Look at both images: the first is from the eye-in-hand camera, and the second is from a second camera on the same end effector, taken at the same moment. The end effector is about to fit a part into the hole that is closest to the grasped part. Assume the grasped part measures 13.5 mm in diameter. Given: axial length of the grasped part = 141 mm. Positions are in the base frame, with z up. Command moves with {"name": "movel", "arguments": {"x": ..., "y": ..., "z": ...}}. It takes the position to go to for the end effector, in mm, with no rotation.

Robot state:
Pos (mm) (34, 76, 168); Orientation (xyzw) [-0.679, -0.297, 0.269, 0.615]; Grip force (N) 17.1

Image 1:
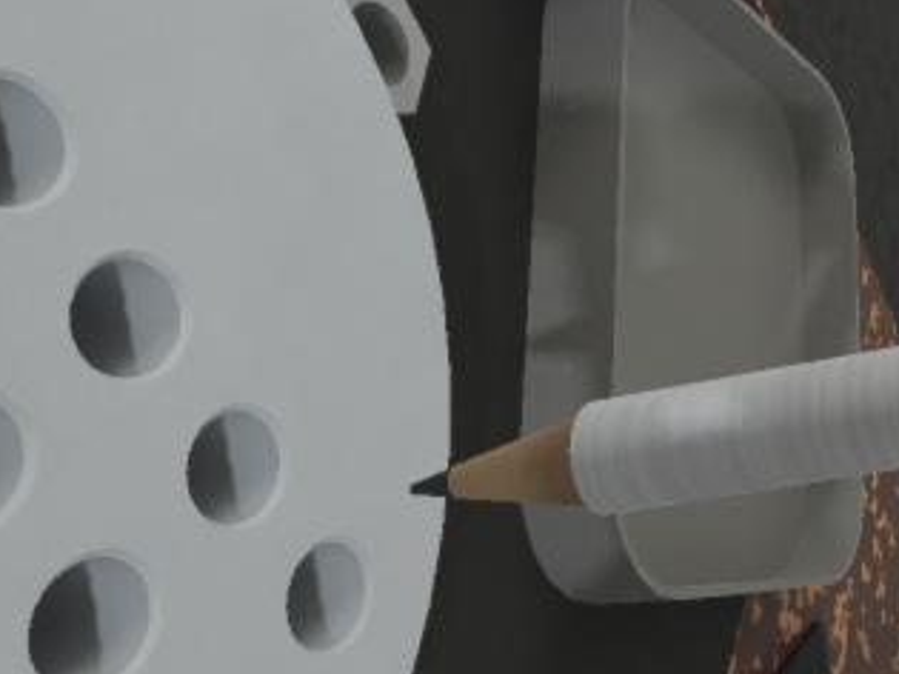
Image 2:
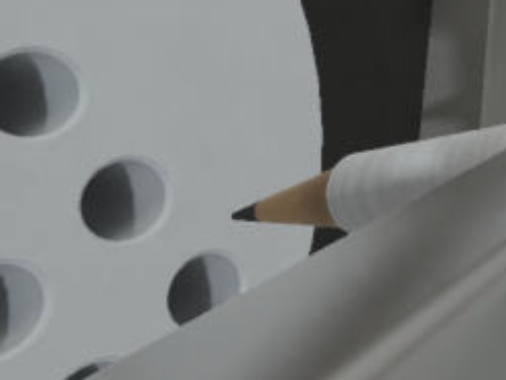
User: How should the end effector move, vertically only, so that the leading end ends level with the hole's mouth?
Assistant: {"name": "movel", "arguments": {"x": 34, "y": 76, "z": 138}}

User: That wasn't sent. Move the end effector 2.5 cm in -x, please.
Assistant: {"name": "movel", "arguments": {"x": 9, "y": 76, "z": 168}}
